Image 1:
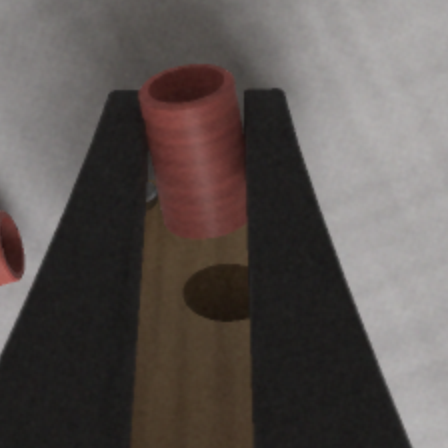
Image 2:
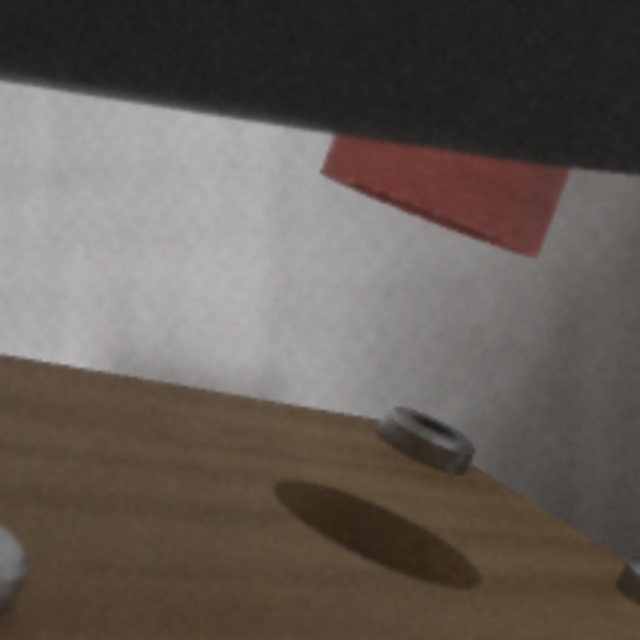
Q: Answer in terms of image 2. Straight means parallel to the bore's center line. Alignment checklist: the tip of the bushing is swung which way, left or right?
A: right
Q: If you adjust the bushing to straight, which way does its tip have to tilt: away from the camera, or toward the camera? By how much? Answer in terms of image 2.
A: Away from the camera, 8 degrees
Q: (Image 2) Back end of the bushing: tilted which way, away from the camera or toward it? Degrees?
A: Away from the camera, 8°
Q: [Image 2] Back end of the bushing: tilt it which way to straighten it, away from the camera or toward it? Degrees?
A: Toward the camera, 8°
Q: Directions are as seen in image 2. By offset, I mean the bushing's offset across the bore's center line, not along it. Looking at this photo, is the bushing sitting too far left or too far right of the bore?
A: It's sitting too far left.
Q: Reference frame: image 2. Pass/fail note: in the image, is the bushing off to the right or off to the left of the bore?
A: Off to the left
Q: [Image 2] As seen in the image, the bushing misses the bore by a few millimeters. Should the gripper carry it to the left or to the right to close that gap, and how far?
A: To the right, 4.8 mm
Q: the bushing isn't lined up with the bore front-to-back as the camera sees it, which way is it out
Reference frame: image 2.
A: forward, toward the camera
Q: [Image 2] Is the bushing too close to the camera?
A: Yes.
